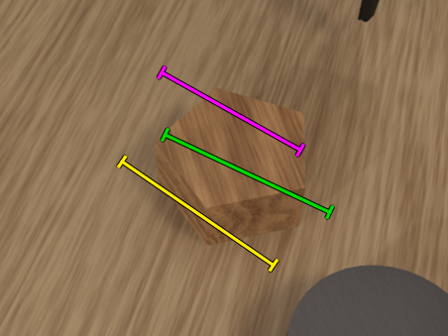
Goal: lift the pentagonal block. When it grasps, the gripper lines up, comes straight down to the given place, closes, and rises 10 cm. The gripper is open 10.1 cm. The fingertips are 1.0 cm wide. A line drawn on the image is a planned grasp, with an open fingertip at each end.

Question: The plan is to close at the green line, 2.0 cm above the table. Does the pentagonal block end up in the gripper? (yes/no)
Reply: yes
